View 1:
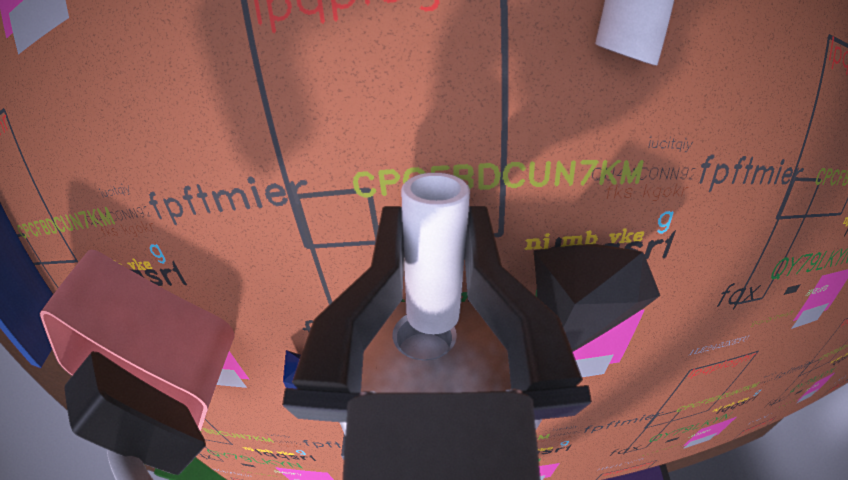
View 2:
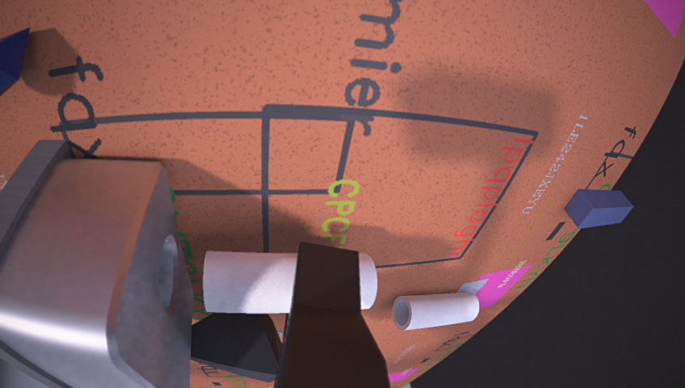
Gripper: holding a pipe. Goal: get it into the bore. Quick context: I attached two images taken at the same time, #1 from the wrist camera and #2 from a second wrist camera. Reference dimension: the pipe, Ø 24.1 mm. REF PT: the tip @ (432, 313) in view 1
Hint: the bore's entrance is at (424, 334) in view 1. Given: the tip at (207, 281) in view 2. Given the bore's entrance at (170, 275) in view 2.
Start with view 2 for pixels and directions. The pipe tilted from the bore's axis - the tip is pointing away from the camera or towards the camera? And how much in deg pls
0°

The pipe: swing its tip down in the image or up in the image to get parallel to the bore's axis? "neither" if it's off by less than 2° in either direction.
neither

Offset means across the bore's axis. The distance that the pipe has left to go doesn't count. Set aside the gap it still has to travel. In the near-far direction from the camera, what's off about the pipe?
It's too far from the camera.

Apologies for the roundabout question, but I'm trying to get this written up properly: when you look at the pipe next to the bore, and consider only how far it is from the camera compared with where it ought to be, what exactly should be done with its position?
Move it closer to the camera
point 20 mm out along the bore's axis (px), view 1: (424, 306)
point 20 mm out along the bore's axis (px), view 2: (220, 277)
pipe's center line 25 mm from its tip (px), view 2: (269, 283)
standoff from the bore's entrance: 15 mm
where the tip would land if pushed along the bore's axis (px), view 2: (172, 279)
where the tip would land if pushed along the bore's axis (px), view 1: (432, 333)
